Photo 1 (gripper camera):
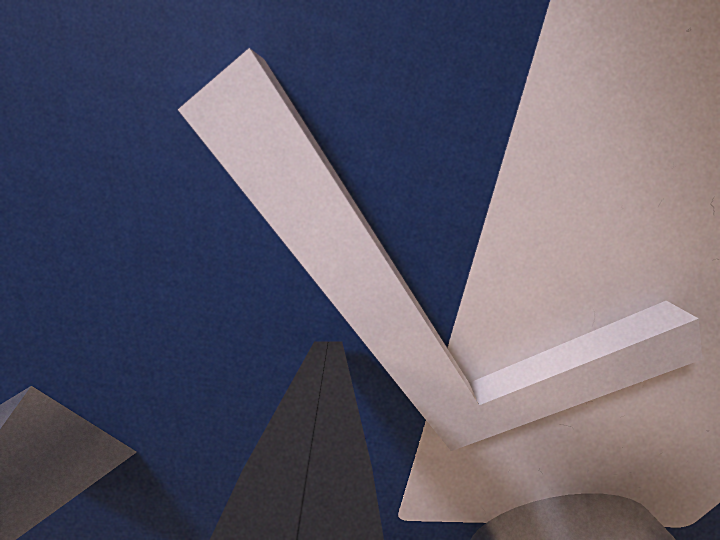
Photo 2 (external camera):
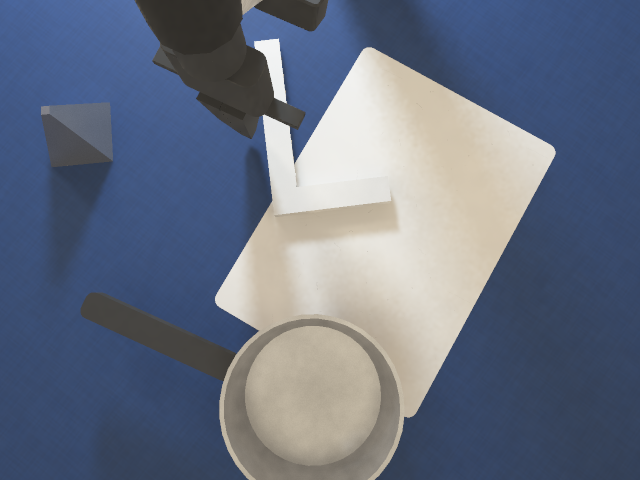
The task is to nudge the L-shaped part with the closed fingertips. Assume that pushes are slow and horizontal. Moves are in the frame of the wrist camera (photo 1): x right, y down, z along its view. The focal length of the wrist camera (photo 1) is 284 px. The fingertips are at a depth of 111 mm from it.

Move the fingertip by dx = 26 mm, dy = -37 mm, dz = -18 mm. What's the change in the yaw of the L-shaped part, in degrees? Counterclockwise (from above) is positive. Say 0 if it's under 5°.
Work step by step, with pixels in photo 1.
The push goes from (328, 347) to (401, 251).
In photo 1, it goes mostly up.
The center of mass is at (454, 333).
The push's line passes left of the center of mass.
Pushing up, left of the center of mass, turns it clockwise.
Answer: -21

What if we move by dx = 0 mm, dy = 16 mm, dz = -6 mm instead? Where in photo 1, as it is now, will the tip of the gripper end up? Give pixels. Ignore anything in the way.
(327, 395)

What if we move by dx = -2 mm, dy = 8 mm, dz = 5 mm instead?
(325, 364)
